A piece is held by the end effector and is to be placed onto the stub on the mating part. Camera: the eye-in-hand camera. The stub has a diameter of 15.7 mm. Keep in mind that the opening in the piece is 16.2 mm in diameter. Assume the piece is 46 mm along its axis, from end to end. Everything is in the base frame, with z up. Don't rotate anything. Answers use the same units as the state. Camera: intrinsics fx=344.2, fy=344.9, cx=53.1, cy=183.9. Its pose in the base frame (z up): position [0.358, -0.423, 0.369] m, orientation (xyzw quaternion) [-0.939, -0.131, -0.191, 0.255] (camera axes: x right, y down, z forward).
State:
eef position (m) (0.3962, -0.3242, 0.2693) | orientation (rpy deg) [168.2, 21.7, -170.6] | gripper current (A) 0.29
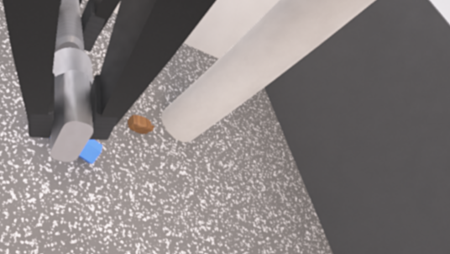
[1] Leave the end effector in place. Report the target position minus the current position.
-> (0.0000, 0.0000, 0.0000)
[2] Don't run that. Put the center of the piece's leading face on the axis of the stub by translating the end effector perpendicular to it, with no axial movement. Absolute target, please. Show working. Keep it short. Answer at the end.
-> Now at (0.3962, -0.3242, 0.2693)
Move by (0.0022, -0.0003, -0.0037)
x: 0.3962 + 0.0022 = 0.3984
y: -0.3242 - 0.0003 = -0.3245
z: 0.2693 - 0.0037 = 0.2656
Final answer: (0.3984, -0.3245, 0.2656)
